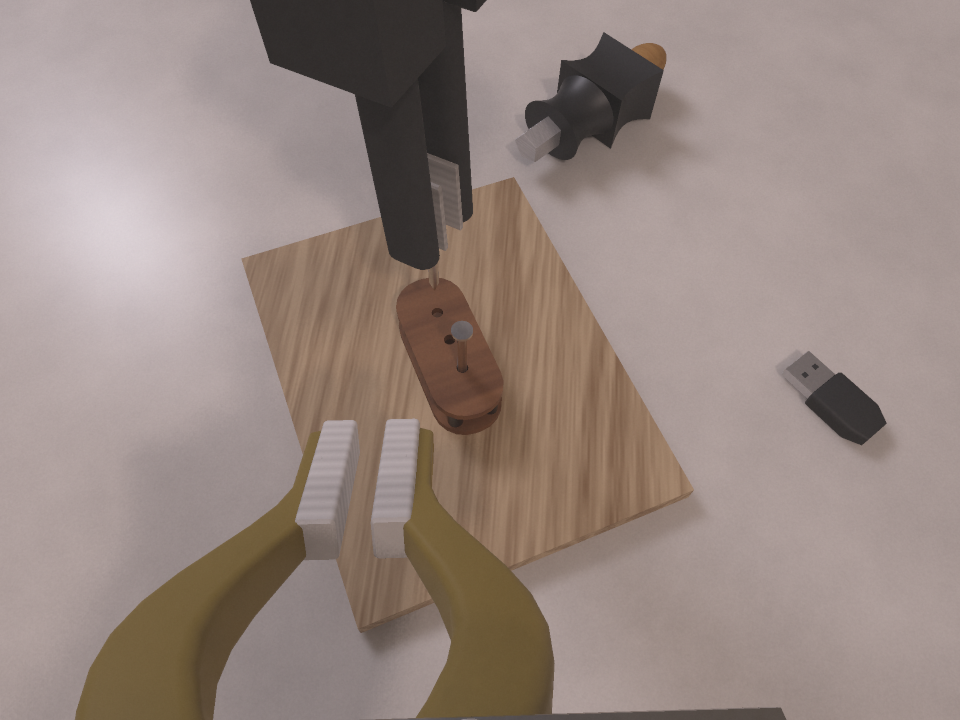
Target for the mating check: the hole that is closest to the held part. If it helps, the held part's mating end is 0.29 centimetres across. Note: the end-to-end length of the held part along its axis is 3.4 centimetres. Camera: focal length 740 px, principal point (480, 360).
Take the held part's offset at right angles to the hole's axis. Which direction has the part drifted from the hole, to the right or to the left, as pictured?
It has drifted to the left.
